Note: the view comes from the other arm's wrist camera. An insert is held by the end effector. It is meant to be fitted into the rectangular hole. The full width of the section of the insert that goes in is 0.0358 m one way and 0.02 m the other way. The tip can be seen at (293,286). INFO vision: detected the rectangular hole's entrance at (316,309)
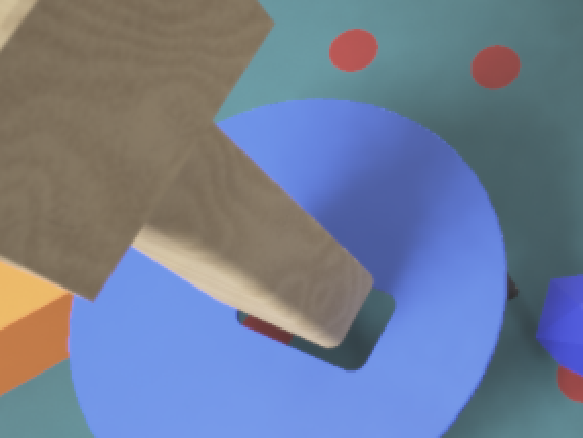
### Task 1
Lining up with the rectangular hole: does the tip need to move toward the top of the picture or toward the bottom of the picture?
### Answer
down
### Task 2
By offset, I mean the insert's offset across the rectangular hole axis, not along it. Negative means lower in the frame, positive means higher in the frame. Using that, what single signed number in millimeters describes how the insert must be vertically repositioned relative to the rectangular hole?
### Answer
-2 mm
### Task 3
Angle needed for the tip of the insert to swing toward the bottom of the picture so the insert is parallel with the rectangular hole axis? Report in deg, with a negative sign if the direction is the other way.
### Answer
0
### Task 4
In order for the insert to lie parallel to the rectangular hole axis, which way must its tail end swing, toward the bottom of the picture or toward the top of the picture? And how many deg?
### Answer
0°
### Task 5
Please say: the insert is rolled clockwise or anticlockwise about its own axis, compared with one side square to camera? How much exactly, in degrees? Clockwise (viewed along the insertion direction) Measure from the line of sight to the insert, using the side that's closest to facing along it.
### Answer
13° anticlockwise
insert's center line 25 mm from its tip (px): (248,252)
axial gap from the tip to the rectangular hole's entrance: 14 mm
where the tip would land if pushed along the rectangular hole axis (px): (315,303)
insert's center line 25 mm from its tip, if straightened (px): (248,252)
